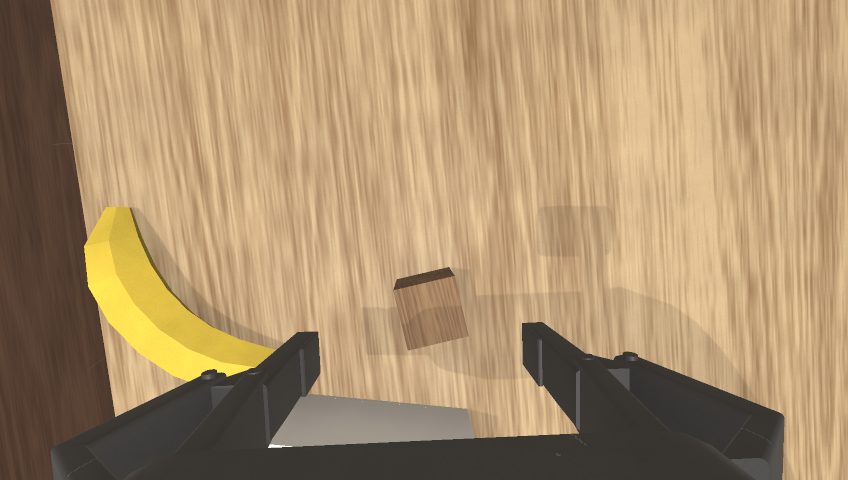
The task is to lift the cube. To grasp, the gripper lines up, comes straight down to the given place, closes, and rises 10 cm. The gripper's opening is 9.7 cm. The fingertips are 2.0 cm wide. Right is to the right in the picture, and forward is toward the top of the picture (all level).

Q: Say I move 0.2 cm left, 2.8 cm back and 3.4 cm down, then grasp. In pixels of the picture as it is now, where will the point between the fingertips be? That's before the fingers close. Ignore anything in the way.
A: (417, 372)

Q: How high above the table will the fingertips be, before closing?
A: 2.6 cm

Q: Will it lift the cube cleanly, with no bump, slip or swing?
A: No
